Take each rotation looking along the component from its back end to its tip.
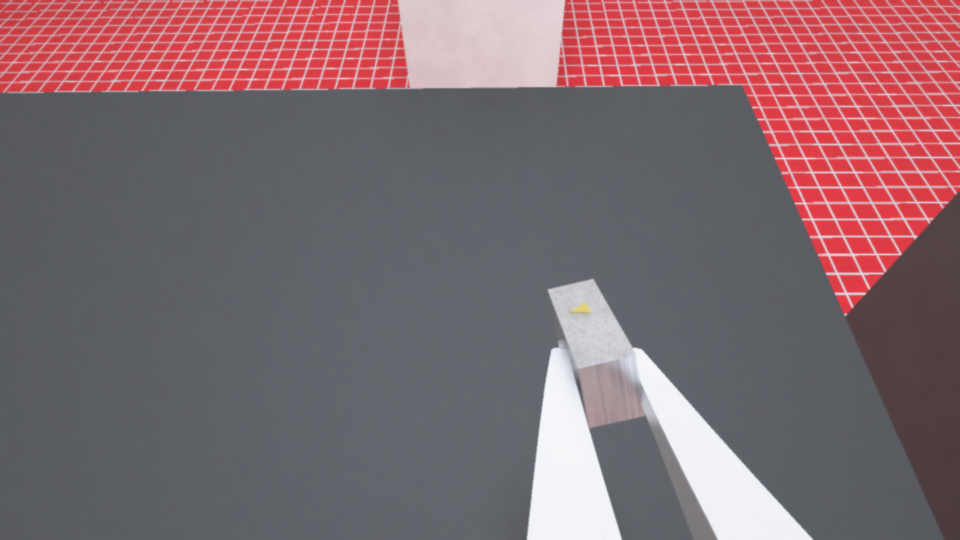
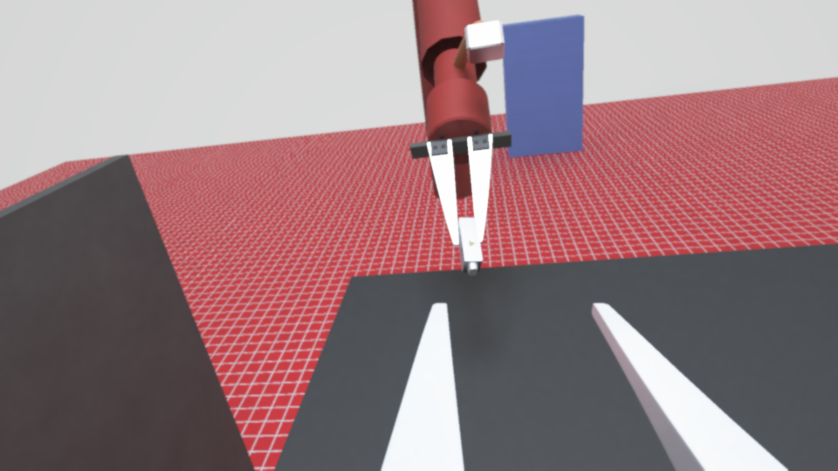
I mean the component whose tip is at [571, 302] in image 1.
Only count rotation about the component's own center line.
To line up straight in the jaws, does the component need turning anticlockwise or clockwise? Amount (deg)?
Clockwise, 13 degrees
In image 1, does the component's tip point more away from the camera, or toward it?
Away
